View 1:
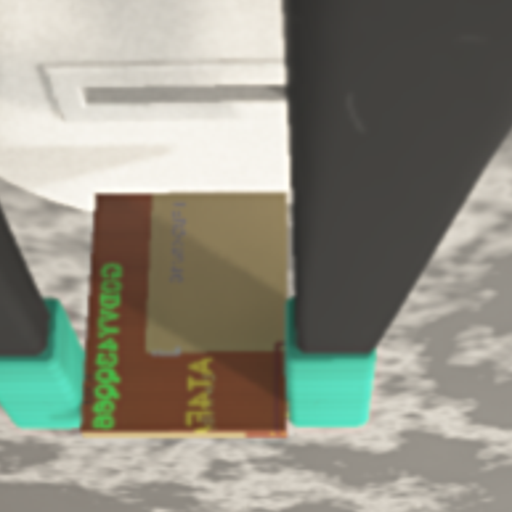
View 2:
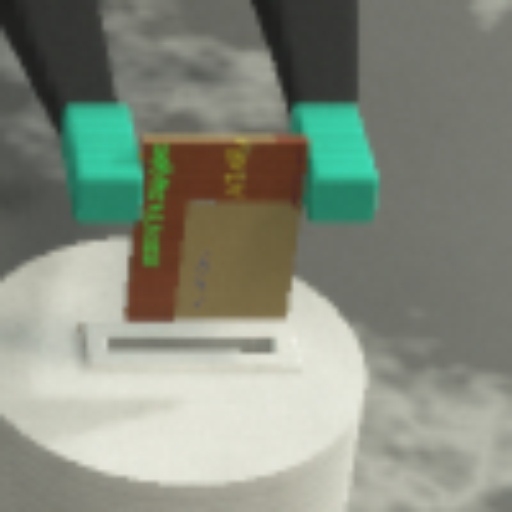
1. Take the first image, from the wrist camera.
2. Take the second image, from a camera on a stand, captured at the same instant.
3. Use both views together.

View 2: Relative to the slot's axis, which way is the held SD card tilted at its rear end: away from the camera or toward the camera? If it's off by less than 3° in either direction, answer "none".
none
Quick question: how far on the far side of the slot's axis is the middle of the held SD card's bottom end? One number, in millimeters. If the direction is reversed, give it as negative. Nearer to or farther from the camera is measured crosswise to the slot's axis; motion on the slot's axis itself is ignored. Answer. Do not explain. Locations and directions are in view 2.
-6
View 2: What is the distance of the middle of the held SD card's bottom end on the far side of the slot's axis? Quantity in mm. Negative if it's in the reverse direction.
-6
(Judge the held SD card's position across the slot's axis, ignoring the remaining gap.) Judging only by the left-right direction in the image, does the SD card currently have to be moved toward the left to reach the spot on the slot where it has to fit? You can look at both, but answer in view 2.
Yes
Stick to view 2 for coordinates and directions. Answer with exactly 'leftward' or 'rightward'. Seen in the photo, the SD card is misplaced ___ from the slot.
rightward
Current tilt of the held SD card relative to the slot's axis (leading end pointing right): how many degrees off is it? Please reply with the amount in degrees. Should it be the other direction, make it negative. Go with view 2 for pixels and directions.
1
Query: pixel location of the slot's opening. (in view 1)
[186, 96]
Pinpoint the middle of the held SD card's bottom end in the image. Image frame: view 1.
[191, 195]
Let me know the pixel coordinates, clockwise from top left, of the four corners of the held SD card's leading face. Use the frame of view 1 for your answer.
[94, 191], [288, 189], [288, 199], [97, 201]
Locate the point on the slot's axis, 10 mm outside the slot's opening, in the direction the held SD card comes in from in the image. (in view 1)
[184, 168]
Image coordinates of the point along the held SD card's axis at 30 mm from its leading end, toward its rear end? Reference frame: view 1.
[184, 419]
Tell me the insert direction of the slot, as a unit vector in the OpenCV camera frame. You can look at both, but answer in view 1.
[0.00, -0.96, 0.27]
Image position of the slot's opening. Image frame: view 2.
[191, 343]
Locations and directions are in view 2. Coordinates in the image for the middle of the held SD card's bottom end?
[205, 317]
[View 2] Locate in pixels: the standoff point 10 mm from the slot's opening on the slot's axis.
[197, 290]
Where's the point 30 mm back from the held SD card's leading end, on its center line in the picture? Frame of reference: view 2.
[224, 150]
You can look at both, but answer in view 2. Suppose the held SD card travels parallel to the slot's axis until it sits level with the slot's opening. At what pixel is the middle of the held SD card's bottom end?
[198, 369]
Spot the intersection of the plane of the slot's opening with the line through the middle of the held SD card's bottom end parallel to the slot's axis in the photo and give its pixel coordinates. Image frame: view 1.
[193, 127]
